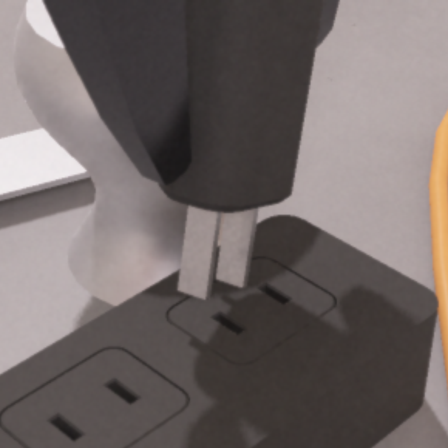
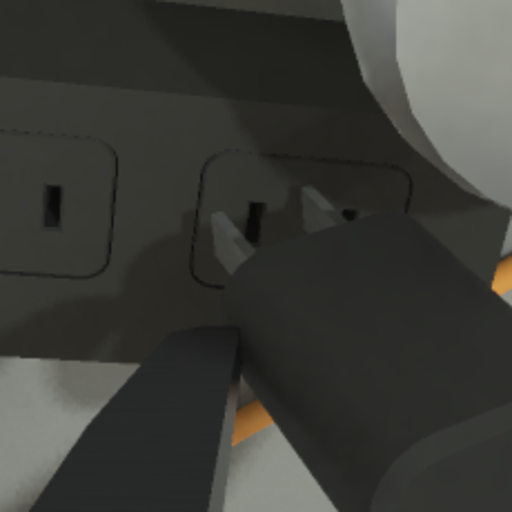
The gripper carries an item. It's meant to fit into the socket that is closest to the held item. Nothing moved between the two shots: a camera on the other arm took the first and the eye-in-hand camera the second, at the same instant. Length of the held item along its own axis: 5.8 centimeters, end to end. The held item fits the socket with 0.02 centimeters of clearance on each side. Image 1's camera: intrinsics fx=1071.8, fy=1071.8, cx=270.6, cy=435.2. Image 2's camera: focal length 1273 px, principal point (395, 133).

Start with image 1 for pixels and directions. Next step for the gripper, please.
Swing the item's tail end 9° to the left and 20° nearer to the camera, pivoting on its tip. Twist it 11° clockwise, as seen from its tail end. Shift the item 7.5 mm to the right and 0.8 mm further from the camera. Then push it straight in.

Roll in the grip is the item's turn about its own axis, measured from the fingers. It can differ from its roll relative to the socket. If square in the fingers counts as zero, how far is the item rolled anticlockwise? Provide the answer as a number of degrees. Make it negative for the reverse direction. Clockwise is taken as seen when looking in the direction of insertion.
2

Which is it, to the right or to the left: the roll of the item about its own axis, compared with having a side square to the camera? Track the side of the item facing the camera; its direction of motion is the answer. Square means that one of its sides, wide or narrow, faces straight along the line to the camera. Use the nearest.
Left
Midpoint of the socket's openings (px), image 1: (252, 307)
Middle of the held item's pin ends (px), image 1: (212, 290)
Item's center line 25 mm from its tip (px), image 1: (231, 158)
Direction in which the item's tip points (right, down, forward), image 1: [-0.16, 0.90, 0.42]
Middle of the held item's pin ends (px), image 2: (262, 218)
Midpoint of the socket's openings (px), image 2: (300, 227)
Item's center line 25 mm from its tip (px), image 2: (349, 316)
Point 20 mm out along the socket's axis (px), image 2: (309, 322)
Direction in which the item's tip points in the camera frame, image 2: [-0.48, -0.40, 0.78]
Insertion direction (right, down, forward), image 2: [-0.12, -0.52, 0.84]
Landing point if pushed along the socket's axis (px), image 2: (261, 196)
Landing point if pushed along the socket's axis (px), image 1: (213, 311)

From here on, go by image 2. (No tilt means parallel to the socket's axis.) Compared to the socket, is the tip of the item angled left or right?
Left.

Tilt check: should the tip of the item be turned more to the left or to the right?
right

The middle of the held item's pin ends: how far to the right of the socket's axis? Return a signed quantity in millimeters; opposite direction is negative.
-4.9

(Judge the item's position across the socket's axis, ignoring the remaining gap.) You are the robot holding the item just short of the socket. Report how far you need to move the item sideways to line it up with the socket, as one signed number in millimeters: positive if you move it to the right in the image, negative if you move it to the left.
+4.9 mm
